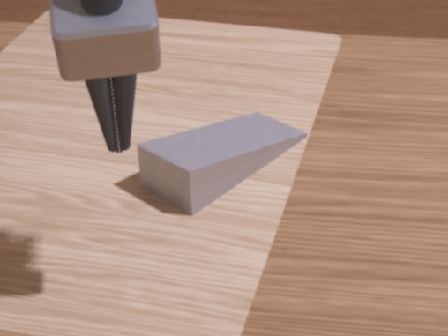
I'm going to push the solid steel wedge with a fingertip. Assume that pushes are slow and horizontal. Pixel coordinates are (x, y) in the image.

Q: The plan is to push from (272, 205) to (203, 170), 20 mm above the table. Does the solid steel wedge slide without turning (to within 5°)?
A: No.
